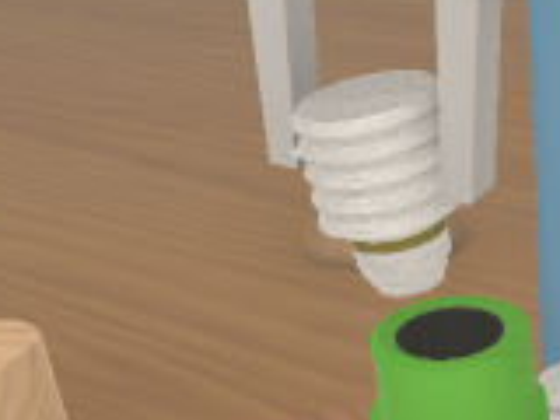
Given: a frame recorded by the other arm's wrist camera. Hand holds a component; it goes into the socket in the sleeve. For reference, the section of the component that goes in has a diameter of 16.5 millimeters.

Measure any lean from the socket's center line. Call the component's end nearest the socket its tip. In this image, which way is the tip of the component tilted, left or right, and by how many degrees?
Right, 6 degrees
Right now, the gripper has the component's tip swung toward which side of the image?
Right
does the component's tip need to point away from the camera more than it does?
yes
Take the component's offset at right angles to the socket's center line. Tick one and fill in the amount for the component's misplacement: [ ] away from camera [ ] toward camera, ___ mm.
Away from camera, 2.6 mm
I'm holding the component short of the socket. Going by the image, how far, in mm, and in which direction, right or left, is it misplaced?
5.6 mm, left
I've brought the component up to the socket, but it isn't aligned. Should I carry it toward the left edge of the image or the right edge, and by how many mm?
The right edge, 5.6 mm
